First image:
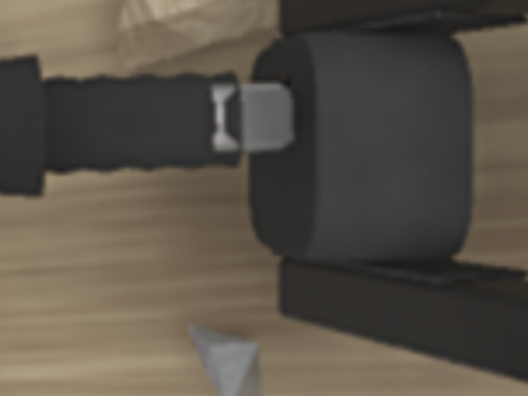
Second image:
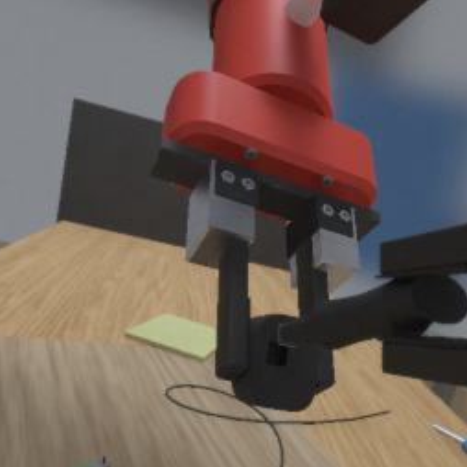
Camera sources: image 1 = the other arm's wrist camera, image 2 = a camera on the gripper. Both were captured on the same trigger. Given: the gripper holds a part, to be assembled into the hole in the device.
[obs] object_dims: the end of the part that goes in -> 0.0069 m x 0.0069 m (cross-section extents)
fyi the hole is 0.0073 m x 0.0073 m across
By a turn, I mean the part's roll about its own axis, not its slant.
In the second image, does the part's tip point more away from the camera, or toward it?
away
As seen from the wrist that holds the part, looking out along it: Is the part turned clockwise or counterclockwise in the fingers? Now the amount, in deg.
11 deg clockwise
